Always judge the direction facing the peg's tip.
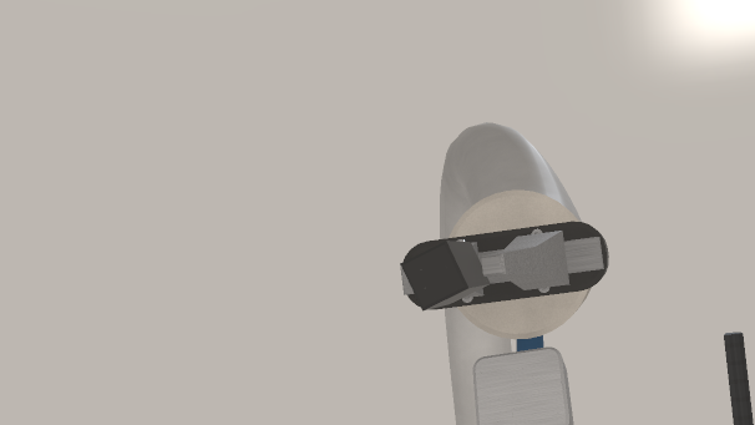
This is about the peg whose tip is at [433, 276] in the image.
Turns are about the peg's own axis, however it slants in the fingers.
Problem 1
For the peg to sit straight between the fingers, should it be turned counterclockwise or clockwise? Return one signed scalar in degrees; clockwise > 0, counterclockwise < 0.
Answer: 18.5
